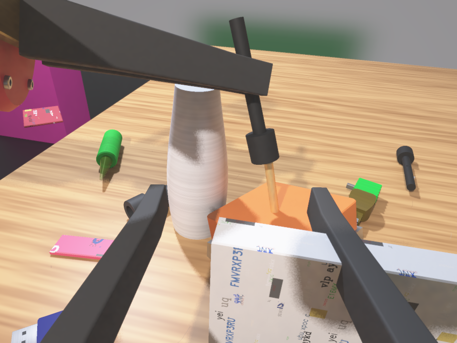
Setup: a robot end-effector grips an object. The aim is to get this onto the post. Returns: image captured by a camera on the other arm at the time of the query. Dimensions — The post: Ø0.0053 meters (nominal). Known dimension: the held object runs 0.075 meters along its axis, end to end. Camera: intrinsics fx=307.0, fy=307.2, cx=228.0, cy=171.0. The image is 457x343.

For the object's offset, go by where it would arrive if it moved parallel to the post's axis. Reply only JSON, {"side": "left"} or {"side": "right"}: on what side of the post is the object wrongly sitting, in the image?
{"side": "left"}
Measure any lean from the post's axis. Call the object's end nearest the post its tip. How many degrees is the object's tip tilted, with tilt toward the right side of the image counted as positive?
4°
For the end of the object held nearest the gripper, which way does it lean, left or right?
left
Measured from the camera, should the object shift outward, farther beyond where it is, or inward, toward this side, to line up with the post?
Outward
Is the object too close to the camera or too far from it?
Too close
